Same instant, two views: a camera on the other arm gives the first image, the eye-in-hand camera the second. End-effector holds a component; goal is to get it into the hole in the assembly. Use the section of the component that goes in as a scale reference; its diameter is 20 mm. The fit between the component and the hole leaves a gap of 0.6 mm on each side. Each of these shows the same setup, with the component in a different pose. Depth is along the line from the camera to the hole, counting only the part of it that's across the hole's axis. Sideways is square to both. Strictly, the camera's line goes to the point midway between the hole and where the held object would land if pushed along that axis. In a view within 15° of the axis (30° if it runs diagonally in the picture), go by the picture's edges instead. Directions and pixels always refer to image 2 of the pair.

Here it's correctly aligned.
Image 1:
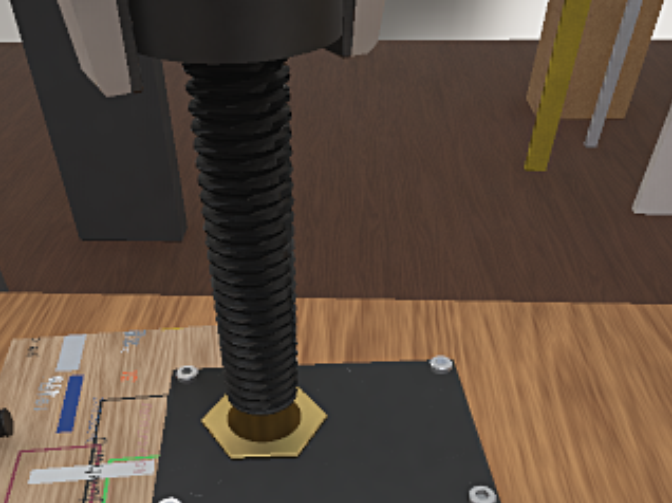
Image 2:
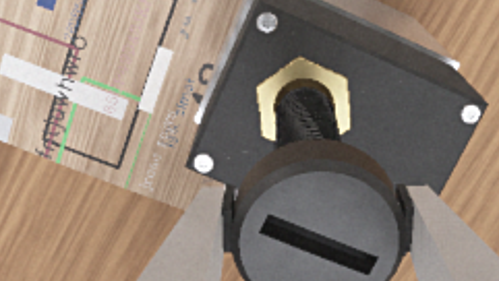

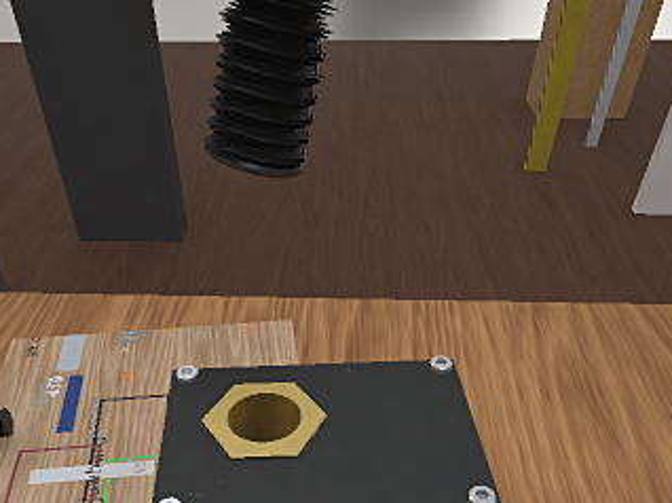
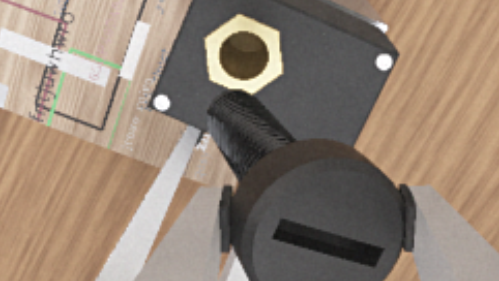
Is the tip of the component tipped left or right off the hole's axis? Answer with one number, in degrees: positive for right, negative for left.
-16
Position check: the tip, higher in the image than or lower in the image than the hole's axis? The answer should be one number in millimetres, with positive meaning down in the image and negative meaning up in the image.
5
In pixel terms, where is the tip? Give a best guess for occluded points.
[234, 117]
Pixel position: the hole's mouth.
[243, 55]
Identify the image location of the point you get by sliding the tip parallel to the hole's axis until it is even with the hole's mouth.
[243, 68]

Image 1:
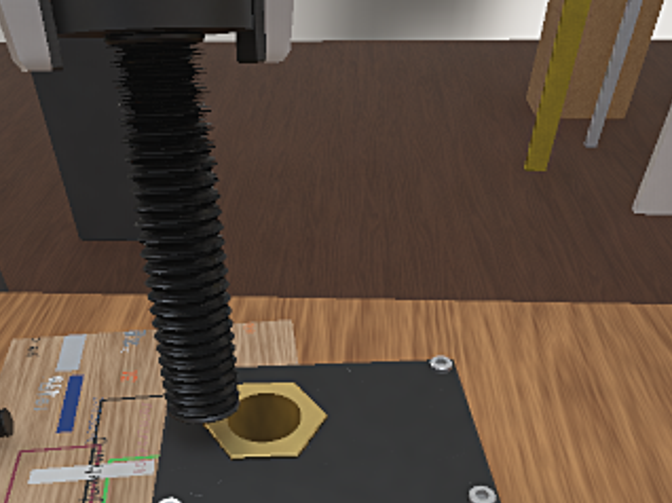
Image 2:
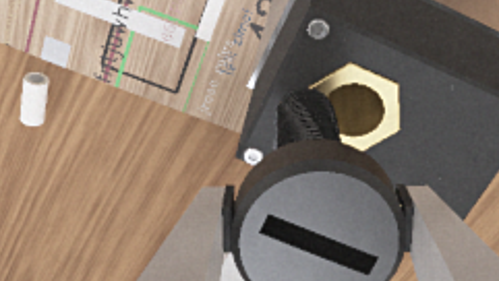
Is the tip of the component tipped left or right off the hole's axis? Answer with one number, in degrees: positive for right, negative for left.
-5
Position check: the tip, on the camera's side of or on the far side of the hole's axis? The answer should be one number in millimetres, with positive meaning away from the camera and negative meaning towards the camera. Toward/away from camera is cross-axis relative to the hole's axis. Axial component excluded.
-1
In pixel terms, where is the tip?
[305, 115]
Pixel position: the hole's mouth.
[354, 110]
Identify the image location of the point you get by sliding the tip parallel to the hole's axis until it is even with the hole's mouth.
[306, 103]

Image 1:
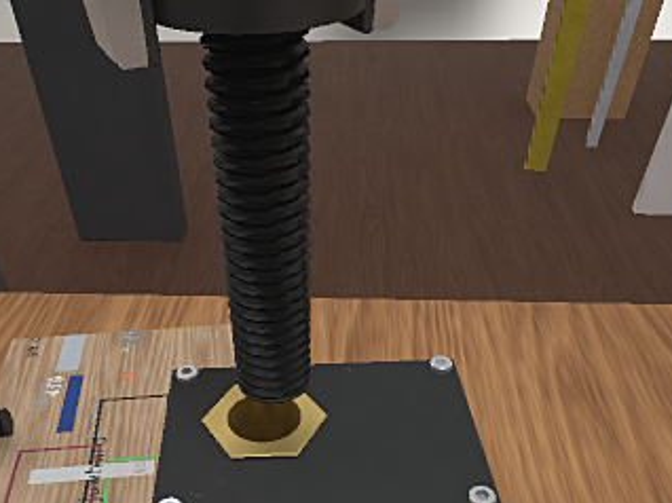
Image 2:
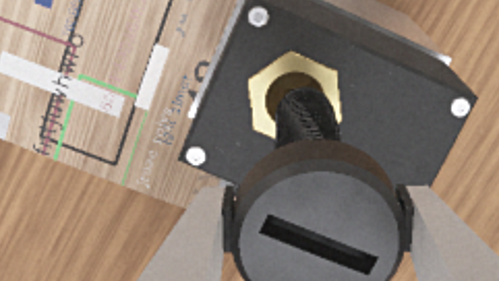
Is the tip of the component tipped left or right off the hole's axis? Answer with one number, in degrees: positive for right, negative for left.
0
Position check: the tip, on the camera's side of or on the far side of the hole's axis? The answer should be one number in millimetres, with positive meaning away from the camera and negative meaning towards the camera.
2
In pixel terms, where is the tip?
[305, 115]
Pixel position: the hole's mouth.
[295, 101]
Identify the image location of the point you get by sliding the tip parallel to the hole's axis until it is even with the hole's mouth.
[304, 105]

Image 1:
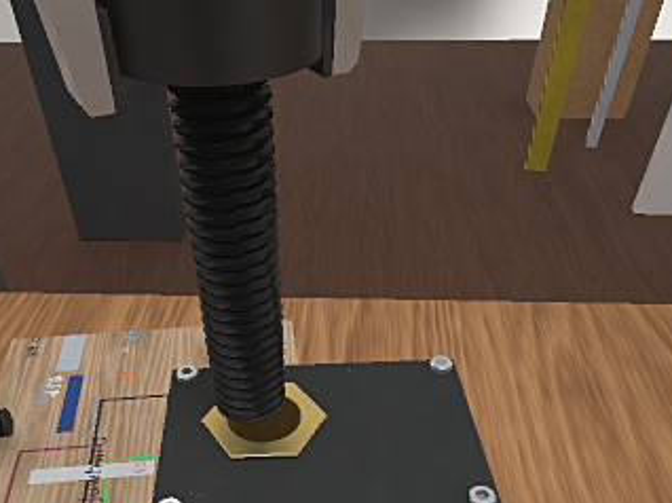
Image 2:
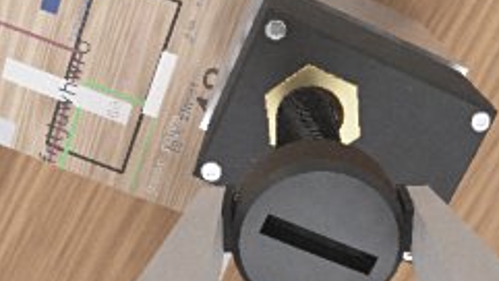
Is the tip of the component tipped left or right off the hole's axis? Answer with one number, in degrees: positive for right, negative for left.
0
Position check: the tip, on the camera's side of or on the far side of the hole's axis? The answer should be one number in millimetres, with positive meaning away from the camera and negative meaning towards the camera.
-2
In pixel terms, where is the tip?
[305, 115]
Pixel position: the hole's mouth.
[313, 115]
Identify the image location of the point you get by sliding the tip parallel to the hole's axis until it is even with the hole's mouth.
[304, 110]

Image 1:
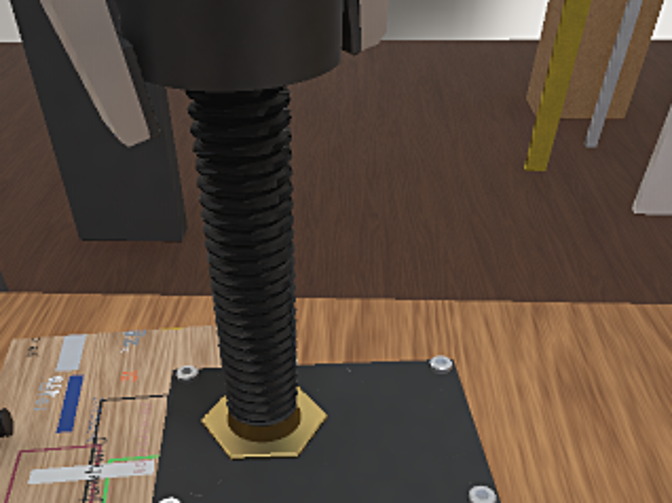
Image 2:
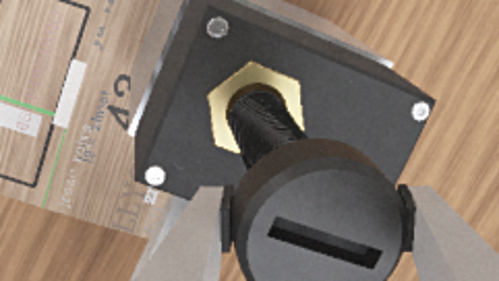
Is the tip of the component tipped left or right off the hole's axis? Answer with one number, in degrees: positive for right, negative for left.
0
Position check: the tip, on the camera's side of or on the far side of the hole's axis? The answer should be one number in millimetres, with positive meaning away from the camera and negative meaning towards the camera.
0
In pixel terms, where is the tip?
[258, 118]
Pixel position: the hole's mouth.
[256, 113]
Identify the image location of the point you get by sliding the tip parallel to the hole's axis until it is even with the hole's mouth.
[255, 114]
